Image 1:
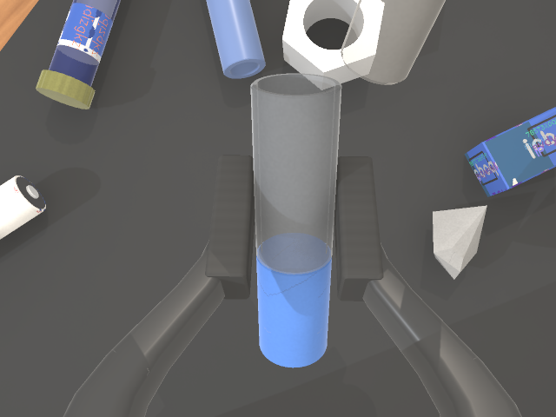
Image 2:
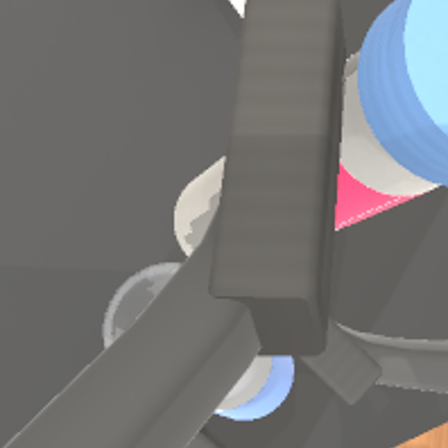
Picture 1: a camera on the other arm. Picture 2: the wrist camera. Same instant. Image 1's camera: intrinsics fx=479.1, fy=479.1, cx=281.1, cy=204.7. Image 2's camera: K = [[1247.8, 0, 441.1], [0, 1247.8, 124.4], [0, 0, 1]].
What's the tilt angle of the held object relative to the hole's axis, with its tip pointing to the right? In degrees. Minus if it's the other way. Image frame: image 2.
-24.1
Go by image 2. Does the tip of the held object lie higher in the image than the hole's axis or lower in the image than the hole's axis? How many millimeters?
higher, 15 mm
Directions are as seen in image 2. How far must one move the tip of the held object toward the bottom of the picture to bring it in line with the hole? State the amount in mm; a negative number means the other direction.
+15
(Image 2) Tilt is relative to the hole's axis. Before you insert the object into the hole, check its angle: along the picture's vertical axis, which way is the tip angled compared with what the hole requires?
Up
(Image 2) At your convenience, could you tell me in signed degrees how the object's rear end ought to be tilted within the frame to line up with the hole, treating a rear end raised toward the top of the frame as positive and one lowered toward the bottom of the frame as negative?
+2.3°
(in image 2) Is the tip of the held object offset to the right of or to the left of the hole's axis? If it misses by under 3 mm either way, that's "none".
right
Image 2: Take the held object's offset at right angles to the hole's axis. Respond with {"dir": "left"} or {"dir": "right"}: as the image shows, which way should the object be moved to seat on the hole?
{"dir": "left"}
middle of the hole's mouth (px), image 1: (296, 83)
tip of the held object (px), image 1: (372, 65)
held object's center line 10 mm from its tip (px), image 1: (391, 21)
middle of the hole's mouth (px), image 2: (168, 327)
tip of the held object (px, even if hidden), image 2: (223, 222)
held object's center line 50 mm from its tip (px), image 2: (337, 155)
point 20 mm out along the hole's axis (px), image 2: (134, 308)
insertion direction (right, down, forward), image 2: [0.01, 0.28, 0.96]
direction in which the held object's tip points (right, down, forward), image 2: [-0.40, 0.22, 0.89]
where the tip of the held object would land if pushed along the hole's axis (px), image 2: (227, 226)
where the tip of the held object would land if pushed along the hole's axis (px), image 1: (371, 79)
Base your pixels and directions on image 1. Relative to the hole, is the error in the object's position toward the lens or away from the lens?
Away from the lens
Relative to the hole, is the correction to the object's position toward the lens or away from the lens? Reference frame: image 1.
Toward the lens
